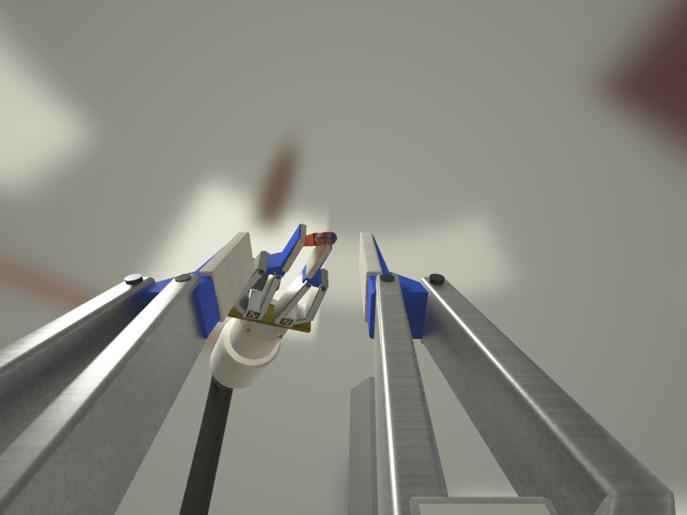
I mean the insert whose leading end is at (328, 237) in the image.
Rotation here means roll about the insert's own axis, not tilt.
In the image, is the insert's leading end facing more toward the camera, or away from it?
Toward
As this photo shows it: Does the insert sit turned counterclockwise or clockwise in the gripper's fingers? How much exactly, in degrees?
Counterclockwise, 20 degrees
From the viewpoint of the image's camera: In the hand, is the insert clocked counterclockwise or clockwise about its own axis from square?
Counterclockwise
